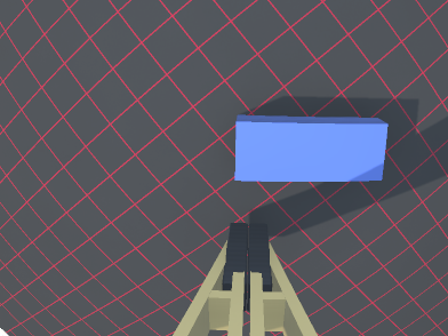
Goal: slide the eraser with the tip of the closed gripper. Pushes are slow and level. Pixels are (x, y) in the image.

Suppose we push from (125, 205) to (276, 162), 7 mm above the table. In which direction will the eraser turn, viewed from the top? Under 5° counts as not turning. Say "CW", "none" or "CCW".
none

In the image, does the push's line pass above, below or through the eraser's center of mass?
Through it

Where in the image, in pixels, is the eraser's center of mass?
(310, 148)
